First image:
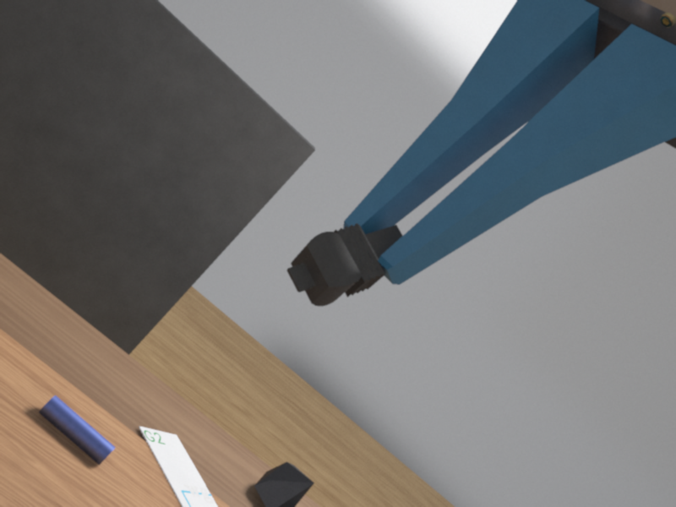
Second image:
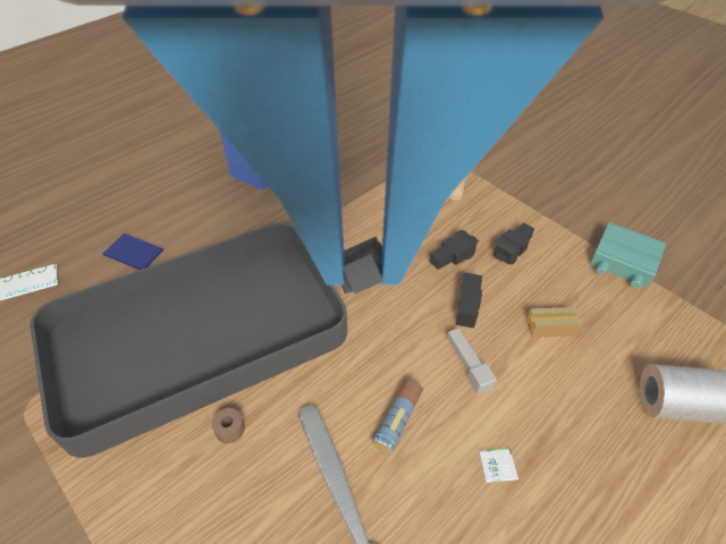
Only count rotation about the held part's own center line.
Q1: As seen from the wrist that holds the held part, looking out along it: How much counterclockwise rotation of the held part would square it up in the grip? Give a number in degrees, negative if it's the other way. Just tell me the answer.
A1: -24
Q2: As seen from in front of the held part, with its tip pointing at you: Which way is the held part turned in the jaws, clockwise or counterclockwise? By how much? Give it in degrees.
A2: 24° clockwise
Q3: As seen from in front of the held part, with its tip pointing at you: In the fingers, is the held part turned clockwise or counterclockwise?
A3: Clockwise
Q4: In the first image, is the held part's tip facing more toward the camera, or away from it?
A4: Toward
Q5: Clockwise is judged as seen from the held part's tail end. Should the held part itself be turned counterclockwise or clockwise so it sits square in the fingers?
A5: Clockwise
